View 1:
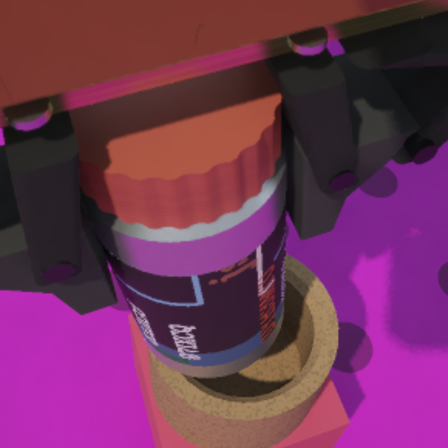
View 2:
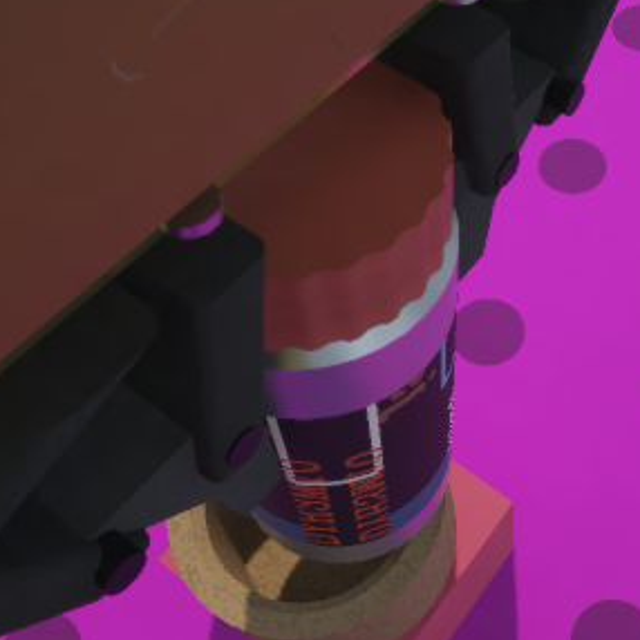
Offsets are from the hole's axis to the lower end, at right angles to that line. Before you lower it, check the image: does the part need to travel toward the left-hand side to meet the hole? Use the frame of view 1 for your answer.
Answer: No

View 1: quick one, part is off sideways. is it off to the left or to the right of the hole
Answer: to the left

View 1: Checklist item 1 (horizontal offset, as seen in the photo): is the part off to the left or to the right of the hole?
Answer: Left

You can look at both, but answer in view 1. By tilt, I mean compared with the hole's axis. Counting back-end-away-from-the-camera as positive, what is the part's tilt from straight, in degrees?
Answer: -3 degrees

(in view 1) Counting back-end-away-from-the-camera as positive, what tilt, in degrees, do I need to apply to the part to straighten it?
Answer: 3 degrees

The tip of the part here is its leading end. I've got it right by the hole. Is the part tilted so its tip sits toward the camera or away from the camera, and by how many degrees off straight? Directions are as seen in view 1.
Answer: Tip away from the camera, 3°

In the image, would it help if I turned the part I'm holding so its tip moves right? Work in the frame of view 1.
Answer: No

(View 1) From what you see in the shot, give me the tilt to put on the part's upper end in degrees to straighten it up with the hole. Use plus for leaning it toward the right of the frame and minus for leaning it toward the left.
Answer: 7°

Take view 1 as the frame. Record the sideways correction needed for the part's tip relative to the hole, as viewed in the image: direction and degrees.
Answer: Left, 7°
